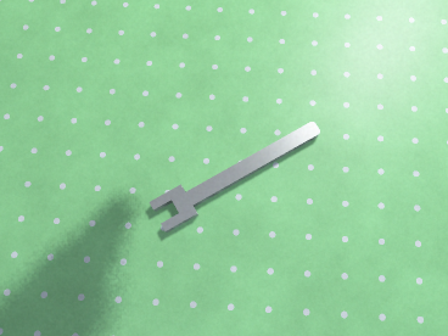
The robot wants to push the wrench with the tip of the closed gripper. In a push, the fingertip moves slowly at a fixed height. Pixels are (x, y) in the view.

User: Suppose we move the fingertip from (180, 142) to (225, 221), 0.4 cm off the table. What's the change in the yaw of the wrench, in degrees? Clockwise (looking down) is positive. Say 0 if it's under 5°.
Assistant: -31
